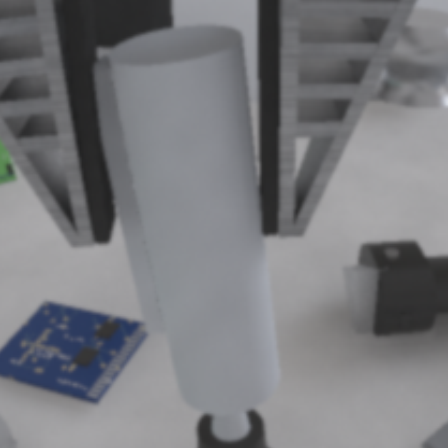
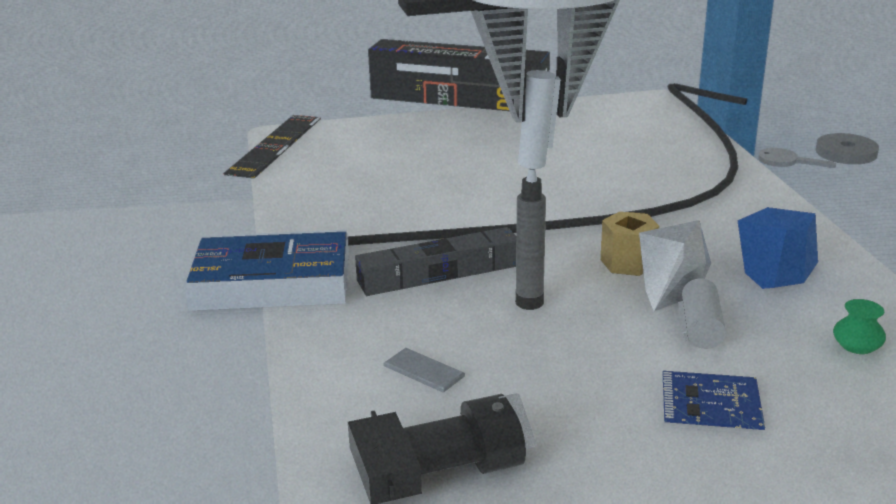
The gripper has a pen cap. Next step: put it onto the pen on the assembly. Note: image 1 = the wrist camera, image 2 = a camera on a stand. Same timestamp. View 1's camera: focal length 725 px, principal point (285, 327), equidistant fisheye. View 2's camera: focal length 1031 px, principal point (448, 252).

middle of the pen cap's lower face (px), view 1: (229, 380)
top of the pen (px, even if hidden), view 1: (228, 395)
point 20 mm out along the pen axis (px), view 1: (221, 273)
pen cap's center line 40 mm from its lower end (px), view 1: (182, 93)
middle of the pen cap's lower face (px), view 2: (531, 163)
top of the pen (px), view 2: (532, 168)
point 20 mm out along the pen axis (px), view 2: (532, 130)
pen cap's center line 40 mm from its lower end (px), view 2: (539, 85)
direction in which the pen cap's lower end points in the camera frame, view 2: [-0.06, 0.89, 0.45]
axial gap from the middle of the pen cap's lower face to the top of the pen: 2.7 mm
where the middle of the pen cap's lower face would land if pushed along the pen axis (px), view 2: (531, 168)
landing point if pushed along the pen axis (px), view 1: (230, 395)
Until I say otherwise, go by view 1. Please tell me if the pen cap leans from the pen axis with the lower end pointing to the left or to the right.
right
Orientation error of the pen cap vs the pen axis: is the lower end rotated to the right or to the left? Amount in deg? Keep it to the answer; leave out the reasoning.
right, 5°
